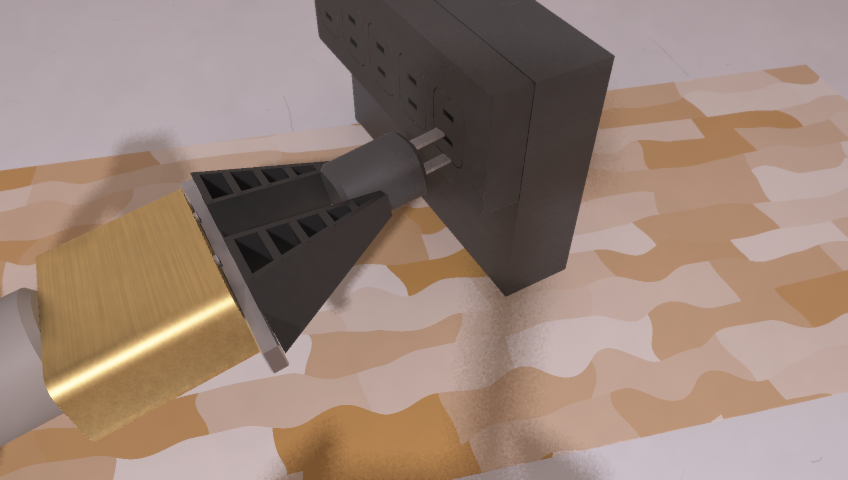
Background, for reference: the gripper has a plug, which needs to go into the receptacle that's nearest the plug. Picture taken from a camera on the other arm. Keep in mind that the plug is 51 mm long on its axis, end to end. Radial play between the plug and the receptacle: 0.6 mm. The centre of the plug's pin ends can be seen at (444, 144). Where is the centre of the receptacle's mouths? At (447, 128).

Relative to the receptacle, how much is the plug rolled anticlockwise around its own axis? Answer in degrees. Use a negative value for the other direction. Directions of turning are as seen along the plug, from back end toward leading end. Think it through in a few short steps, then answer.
Across its leading end, its midline runs from (441, 129) to (448, 158)
Matched to the receptacle, that would run from (442, 131) to (446, 156)
So it's rolled about 13° anticlockwise
=> 13

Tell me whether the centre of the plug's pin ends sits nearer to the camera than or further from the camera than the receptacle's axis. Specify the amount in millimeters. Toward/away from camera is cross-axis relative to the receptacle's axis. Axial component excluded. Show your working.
Leading end at (444, 144), receptacle at (447, 128)
Gap along the axis ≈ 6.6 mm
Pushed straight in, it lands at (458, 139)
Its miss has a component of 6.3 px nearer to the camera
Scale that way ≈ 1.03 px/mm
Offset = 6.3 / 1.03 = 6.1 mm
=> nearer, 6.1 mm

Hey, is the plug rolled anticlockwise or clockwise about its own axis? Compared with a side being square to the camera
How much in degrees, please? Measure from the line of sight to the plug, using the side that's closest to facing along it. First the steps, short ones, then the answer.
Across its leading end, its midline runs from (441, 129) to (448, 158)
Square to the camera, that would run from (437, 128) to (452, 159)
So it's rolled about 33° clockwise
=> clockwise, 33°

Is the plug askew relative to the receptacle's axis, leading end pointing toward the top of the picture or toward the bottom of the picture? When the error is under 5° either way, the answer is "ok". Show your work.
Leading end at (444, 144)
50 mm back along its center line: (337, 198)
If it were straight, that would be at (334, 184)
The difference has a component of 14.7 px toward the bottom of the picture
At about 2.57 px/mm, that's 14.7 / 2.57 = 5.7 mm
Its back end leans asin(5.7 / 50) = 7° that way, so its leading end points toward the top of the picture
=> up

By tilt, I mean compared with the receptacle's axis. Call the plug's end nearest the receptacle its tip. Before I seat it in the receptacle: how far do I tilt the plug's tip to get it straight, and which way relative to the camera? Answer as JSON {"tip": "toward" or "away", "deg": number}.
{"tip": "away", "deg": 6}

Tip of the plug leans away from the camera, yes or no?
No

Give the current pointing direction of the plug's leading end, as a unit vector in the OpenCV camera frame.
[0.86, -0.46, 0.24]
